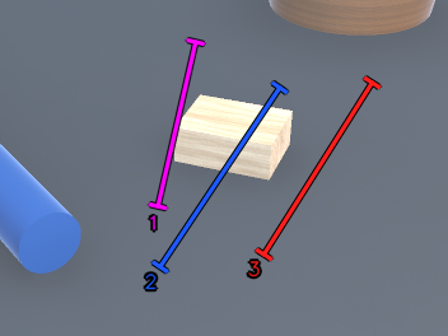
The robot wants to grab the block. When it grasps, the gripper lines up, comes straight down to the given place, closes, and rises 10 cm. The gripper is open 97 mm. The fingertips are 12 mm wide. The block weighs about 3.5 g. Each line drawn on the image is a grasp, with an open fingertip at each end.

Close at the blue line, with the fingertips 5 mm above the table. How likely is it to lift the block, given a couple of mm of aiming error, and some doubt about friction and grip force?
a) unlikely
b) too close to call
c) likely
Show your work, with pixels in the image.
Open fingertips: [160, 266] and [279, 87]
Way in: clear.
The fingers overlap it by 5 mm from their tips.
Width at the pads: 20 mm
Once gripped, the pads press on it head-on.
Weight: about 3.5 g
Center of mass: [233, 135], 4 mm horizontally from the middle of where it's gripped
The pads can hold that.
Answer: c
